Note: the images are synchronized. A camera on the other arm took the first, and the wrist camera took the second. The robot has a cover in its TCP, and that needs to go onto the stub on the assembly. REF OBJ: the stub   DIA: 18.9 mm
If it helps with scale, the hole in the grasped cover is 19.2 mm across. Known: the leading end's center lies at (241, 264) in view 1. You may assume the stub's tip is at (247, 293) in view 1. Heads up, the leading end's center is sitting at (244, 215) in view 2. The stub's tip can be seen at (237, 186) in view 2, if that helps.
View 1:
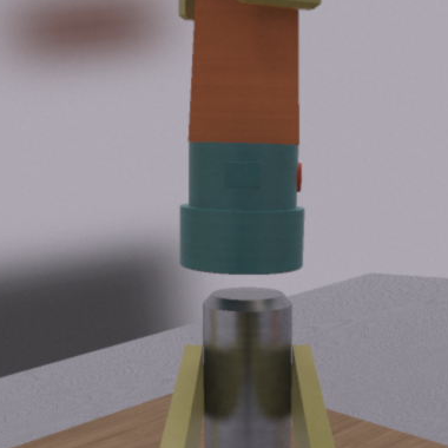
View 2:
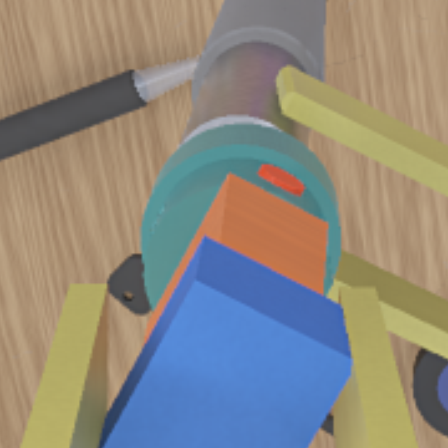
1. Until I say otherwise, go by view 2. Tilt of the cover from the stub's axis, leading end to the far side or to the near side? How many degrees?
Far side, 1°
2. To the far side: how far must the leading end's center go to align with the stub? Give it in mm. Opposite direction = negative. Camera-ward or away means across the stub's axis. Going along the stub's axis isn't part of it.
-2
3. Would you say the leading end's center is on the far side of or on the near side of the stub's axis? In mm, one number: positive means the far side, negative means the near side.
2
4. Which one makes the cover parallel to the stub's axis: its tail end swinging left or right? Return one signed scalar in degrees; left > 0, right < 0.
1
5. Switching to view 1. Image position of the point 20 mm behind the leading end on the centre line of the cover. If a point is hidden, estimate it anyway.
(243, 165)
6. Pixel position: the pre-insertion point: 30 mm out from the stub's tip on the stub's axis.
(247, 147)
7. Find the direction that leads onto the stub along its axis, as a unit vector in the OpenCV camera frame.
[0.00, 0.98, 0.18]
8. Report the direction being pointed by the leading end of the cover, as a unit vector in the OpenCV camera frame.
[-0.02, 0.98, 0.19]
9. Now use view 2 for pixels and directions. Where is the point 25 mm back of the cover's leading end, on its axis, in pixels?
(236, 276)
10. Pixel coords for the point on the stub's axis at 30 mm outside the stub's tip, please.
(221, 258)
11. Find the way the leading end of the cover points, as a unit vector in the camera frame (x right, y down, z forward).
[0.02, -0.26, 0.97]
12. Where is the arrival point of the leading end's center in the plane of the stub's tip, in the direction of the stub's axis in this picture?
(246, 201)
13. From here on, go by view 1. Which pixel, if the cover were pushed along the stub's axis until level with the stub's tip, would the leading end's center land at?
(241, 295)
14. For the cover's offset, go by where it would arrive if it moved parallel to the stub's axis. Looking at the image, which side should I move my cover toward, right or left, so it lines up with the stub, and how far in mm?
Right, 1 mm
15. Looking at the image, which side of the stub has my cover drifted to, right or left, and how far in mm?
Left, 1 mm
